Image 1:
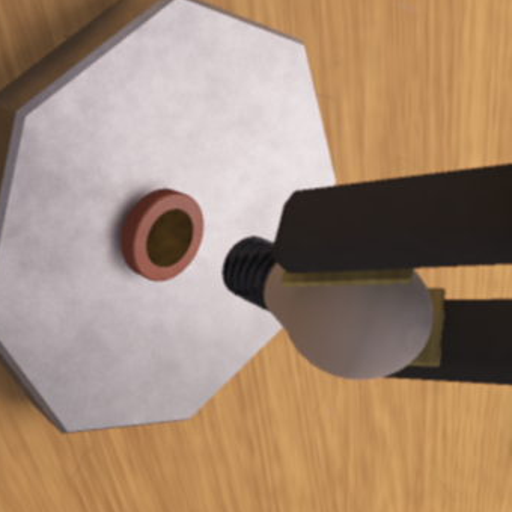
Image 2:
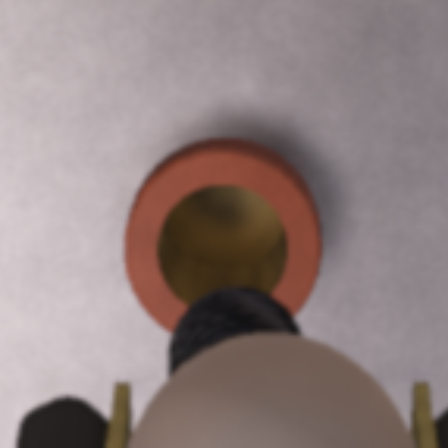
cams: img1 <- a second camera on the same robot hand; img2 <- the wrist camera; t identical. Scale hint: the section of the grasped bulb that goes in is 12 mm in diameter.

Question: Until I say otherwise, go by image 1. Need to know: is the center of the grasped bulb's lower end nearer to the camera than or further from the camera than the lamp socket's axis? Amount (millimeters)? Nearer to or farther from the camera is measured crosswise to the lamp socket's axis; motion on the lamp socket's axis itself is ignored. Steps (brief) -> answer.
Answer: Image 1: leading end at (245, 265), lamp socket at (170, 238)
Image 2: leading end at (234, 354), lamp socket at (222, 250)
Let g be the gap along the axis, d the offset away from image 1's camera, and s the offset downward in image 1
s ≈ -0.9 mm
In image 1 it looks 14.8 mm out along the axis: 0.71 g + 0.7 d = 14.8
In image 2 it looks 1.9 mm across the axis (right is positive): -0.86 d - 0.51 s = 1.9
Solving: g = 22.5 mm, d = -1.7 mm
Final answer: Nearer, 1.7 mm
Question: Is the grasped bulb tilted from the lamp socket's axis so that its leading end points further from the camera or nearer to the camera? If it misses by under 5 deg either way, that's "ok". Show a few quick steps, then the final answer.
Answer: Leading end at (245, 265)
30 mm back along its center line: (382, 324)
If it were straight, that would be at (397, 328)
The difference has a component of 14.3 px nearer to the camera
At about 3.34 px/mm, that's 14.3 / 3.34 = 4.3 mm
Its tail end leans asin(4.3 / 30) = 8° that way, so its leading end points further from the camera
Final answer: Further
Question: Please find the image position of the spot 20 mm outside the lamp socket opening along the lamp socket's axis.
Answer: (239, 267)
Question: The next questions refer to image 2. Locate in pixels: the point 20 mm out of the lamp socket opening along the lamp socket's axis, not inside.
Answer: (213, 339)
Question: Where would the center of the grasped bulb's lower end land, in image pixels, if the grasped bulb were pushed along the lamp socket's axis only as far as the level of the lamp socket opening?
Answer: (240, 251)
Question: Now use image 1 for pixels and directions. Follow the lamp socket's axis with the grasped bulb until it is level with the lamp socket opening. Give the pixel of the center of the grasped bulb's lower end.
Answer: (167, 232)
